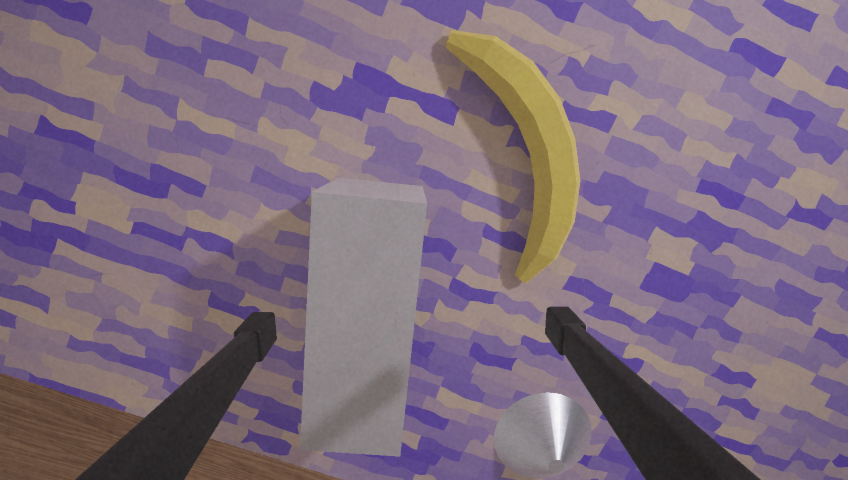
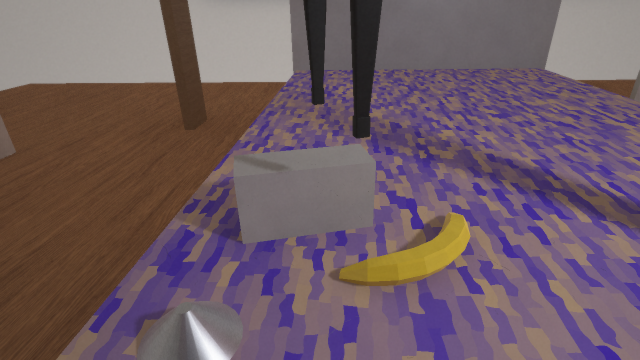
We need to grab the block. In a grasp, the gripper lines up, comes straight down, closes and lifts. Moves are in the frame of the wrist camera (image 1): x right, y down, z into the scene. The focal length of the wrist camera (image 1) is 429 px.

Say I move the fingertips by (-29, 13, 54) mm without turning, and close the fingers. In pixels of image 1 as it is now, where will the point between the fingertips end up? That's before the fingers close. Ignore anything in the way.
(358, 328)

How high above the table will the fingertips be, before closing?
72 mm

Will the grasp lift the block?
Yes
